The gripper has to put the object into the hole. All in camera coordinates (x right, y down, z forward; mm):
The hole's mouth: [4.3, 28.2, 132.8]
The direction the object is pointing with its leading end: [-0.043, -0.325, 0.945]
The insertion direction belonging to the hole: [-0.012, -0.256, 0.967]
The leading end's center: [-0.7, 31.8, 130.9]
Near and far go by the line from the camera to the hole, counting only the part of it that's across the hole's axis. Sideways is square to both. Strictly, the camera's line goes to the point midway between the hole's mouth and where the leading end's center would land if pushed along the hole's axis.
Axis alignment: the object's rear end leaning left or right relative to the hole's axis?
Right
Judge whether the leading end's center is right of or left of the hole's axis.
Left
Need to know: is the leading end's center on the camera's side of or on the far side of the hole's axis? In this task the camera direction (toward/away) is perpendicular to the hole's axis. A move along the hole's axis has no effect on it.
Far side
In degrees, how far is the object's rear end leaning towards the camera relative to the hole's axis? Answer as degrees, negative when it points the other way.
-4
